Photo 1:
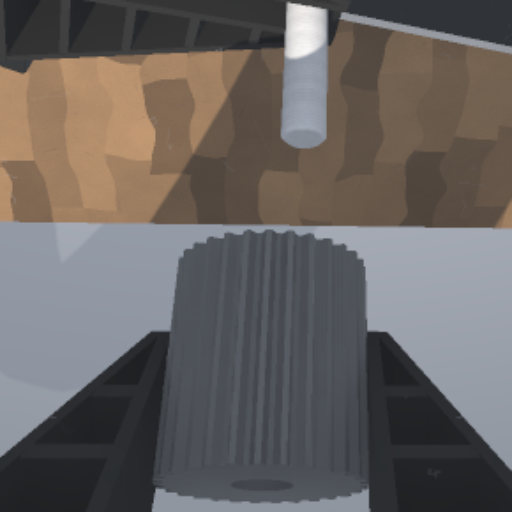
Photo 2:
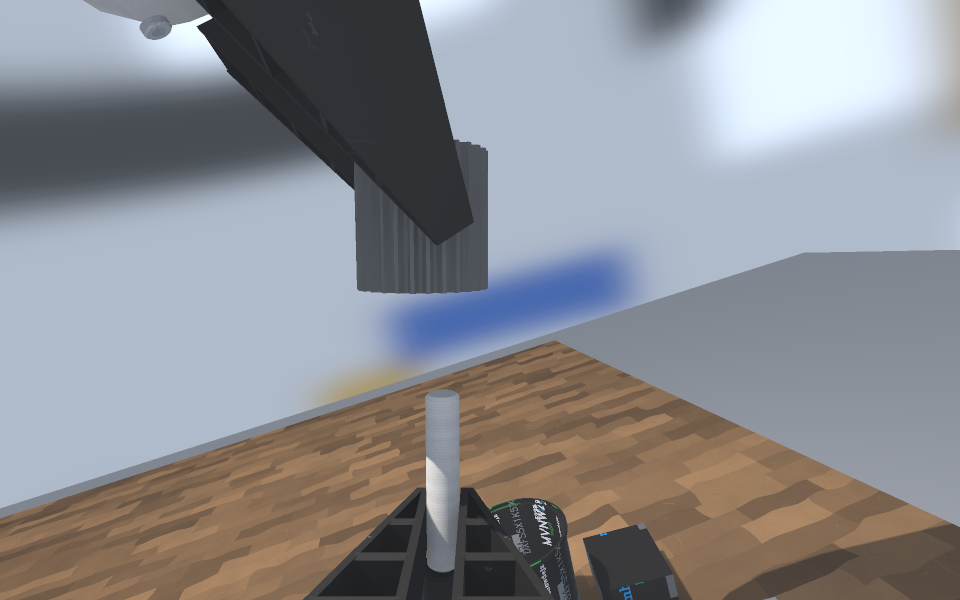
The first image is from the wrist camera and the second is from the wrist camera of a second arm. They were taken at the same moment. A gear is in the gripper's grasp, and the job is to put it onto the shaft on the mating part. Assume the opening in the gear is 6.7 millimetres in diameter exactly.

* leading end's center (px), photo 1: [272, 268]
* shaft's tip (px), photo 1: [303, 139]
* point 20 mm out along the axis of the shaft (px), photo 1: [300, 278]
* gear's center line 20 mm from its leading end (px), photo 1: [263, 449]
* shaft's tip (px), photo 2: [442, 393]
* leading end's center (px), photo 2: [423, 288]
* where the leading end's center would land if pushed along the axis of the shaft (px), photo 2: [424, 400]
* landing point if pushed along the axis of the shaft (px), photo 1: [279, 124]
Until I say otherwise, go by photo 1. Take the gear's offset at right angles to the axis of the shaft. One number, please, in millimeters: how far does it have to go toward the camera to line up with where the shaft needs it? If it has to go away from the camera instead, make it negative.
-3.6 mm
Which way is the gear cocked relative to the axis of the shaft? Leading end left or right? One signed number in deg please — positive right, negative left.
0
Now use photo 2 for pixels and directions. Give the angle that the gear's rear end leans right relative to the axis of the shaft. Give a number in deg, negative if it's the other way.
0
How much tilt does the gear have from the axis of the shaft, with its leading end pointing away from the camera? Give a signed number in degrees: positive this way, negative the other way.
0
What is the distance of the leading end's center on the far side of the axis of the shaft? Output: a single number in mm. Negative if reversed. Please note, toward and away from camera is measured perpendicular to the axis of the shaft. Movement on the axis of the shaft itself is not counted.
-3.9
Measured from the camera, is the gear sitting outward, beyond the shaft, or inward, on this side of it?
Inward
